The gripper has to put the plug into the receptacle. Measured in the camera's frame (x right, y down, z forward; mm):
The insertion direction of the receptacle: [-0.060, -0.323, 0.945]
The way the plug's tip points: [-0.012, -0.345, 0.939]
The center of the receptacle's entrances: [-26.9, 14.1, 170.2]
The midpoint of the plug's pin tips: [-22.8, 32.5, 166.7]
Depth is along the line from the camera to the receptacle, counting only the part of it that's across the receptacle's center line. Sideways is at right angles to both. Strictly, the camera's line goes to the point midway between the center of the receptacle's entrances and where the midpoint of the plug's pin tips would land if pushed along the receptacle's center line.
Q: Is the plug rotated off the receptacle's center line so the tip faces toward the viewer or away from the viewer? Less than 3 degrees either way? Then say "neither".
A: neither
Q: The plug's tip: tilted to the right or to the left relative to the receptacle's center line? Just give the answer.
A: Right
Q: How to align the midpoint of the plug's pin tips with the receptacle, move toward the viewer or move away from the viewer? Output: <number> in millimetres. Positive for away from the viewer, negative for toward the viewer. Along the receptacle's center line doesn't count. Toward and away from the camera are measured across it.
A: -15.2
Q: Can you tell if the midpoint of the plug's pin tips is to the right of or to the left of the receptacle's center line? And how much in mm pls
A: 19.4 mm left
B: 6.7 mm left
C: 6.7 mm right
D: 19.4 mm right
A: C
